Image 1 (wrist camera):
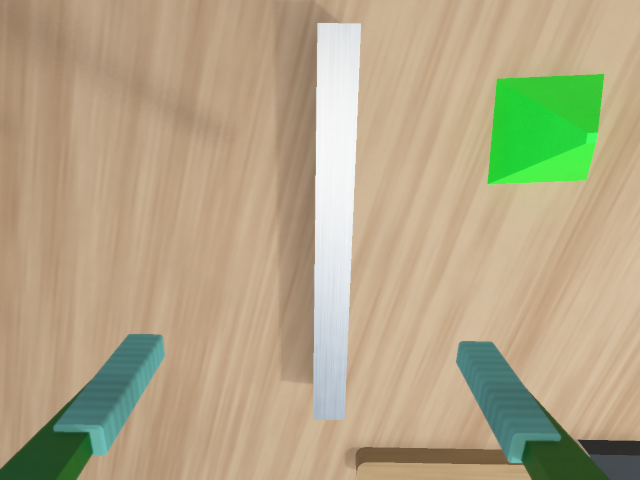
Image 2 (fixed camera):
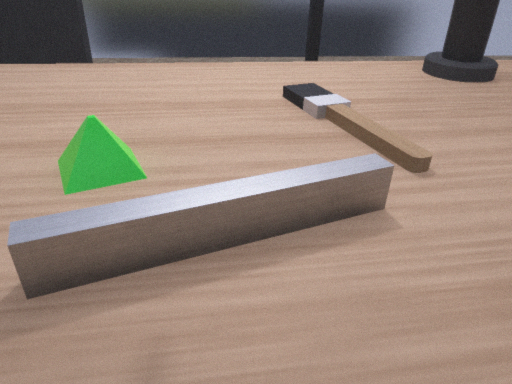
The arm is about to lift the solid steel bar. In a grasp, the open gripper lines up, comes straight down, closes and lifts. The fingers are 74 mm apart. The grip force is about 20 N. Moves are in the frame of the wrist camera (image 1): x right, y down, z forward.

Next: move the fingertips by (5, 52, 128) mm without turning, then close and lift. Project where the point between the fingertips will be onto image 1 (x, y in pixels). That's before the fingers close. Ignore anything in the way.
(325, 381)

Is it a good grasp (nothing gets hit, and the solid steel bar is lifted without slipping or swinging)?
No
